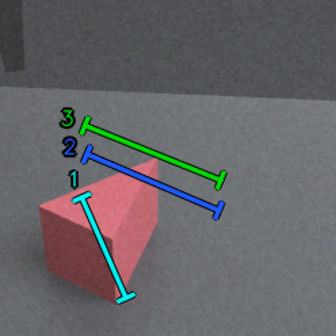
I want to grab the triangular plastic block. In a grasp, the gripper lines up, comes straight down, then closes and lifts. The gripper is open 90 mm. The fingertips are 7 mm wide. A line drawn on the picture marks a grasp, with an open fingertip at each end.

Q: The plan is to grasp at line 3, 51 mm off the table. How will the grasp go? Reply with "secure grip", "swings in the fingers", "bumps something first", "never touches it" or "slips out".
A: never touches it
